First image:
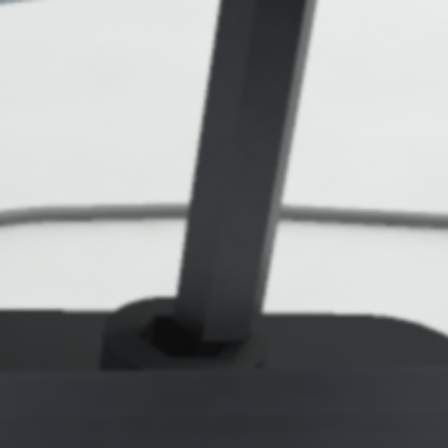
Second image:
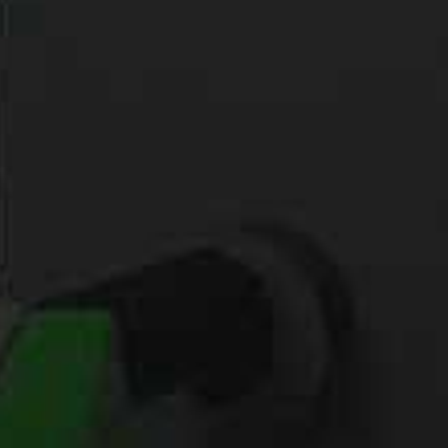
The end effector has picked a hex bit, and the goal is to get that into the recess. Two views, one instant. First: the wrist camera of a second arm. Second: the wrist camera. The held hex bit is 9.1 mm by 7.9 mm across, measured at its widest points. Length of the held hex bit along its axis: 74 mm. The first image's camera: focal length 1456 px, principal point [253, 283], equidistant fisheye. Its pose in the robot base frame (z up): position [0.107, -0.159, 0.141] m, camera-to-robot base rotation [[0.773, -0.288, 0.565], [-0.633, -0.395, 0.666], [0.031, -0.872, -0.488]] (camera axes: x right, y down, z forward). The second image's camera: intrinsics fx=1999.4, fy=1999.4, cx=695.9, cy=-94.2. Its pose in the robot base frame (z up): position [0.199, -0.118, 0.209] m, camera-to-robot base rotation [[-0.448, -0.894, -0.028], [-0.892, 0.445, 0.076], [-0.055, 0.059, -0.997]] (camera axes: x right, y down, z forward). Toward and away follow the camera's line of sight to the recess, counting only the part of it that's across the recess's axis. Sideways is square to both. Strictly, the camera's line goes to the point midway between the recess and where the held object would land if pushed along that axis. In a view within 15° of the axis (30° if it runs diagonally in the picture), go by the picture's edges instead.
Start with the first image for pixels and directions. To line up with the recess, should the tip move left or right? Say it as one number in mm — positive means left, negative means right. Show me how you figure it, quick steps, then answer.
Tip at [216, 325], recess at [185, 336]
Gap along the axis ≈ 1.3 mm
Pushed straight in, it lands at [214, 336]
Its miss has a component of 28.6 px right
Scale that way ≈ 10.04 px/mm
Offset = 28.6 / 10.04 = 2.8 mm
Answer: 2.8
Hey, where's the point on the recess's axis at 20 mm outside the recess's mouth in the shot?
[211, 151]
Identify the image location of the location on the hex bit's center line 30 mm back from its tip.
[262, 39]
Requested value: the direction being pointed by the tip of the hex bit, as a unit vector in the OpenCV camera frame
[-0.15, 0.88, 0.45]
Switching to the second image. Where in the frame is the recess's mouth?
[216, 344]
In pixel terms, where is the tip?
[212, 306]
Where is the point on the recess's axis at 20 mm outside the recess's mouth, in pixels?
[124, 395]
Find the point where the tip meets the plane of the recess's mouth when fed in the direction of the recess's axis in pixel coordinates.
[217, 304]
